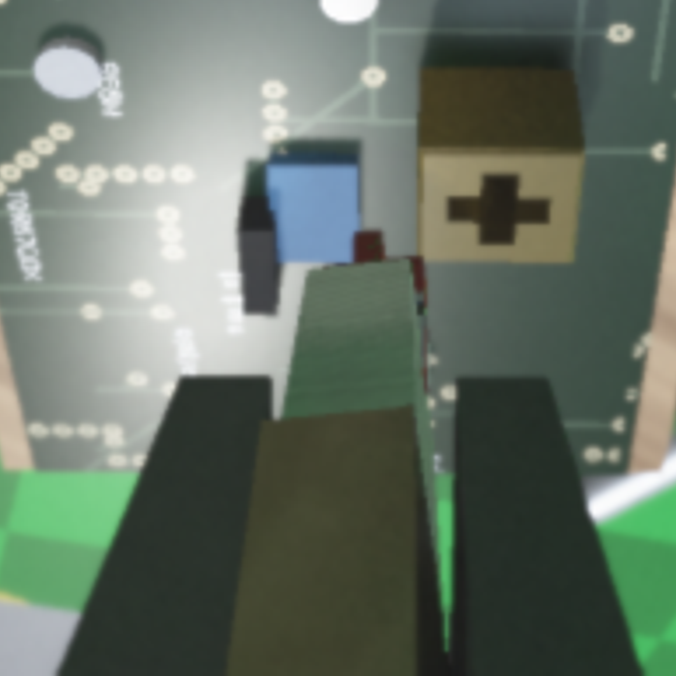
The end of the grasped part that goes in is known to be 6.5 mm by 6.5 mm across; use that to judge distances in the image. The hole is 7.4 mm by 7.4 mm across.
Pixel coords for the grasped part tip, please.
(374, 271)
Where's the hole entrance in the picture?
(498, 210)
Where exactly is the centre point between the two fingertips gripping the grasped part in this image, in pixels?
(364, 521)
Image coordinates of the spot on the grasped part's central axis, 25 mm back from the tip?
(361, 610)
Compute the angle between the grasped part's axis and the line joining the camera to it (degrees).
36.1 deg
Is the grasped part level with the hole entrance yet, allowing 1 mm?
no
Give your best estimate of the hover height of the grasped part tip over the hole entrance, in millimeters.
10.0 mm
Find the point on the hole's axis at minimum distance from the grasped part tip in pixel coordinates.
(505, 327)
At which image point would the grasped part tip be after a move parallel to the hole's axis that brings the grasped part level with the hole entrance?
(378, 155)
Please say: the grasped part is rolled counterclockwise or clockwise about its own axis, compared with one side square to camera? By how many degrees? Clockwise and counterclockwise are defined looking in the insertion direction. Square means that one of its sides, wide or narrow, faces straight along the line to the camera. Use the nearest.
counterclockwise, 8.8 deg
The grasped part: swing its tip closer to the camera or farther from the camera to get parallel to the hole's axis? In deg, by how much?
closer, 14.0 deg
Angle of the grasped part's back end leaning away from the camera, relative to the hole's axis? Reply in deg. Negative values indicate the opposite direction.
-14.0
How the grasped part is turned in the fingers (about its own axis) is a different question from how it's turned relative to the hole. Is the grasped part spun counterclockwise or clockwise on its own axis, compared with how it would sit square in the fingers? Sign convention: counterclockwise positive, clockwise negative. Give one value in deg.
7.1
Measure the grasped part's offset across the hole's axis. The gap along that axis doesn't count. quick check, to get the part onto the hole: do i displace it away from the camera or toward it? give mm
away from the camera, 5.6 mm
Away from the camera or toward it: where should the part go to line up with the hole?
Away from it
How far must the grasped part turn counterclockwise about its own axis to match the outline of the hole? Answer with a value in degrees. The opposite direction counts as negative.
-7.1
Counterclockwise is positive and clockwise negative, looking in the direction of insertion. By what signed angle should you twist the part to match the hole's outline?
-7.1°
